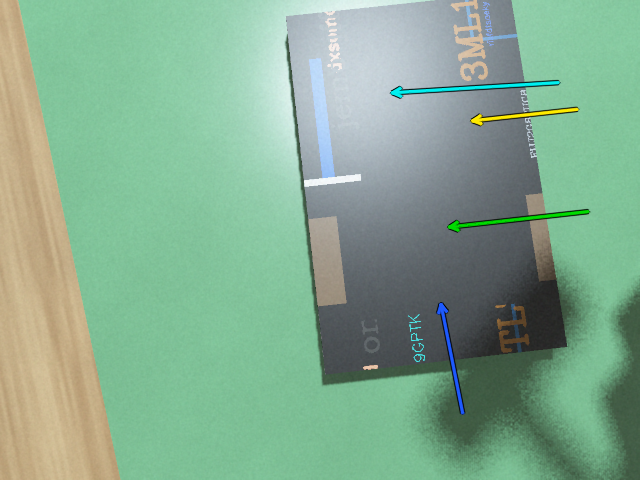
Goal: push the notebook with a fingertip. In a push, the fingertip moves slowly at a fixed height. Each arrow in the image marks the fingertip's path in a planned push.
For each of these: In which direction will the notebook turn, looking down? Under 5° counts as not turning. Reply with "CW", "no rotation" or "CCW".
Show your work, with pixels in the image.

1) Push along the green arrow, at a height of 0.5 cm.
Center of mass: (418, 179)
Path: (587, 211) to (449, 226)
Looking along the push, its line passes 2.2 cm left of the center of mass.
Pushing on the left turns it clockwise.
Answer: CW
